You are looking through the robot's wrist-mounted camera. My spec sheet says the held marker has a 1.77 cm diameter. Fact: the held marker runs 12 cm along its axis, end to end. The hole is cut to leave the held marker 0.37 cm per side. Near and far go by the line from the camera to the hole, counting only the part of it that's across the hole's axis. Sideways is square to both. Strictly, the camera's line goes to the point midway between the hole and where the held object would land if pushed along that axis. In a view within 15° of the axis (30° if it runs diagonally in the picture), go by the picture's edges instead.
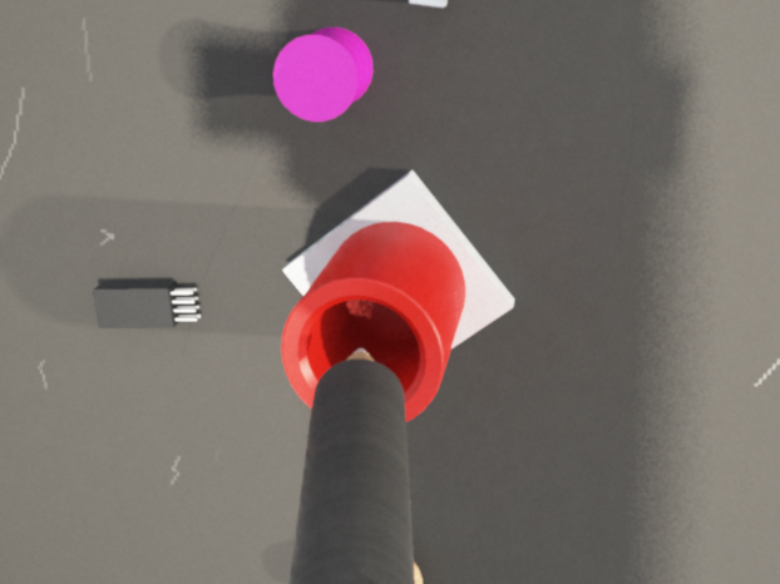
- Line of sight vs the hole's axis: 27 degrees
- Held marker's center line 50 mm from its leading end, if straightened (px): (298, 472)
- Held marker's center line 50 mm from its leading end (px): (356, 478)
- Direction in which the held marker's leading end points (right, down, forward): [0.00, -0.32, 0.95]
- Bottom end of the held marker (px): (360, 352)
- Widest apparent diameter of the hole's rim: 117 px
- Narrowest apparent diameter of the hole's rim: 104 px

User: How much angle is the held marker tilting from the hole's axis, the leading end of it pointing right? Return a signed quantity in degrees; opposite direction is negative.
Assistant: -10

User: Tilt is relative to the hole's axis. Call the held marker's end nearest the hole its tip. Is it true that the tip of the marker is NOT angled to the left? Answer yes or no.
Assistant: no

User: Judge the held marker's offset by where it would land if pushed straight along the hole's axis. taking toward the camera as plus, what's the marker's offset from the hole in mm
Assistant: +1.1 mm

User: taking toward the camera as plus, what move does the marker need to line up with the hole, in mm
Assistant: -1.1 mm
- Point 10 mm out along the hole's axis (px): (351, 376)
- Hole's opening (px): (361, 356)
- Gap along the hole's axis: 0.3 mm
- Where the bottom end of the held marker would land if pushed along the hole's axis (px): (361, 351)
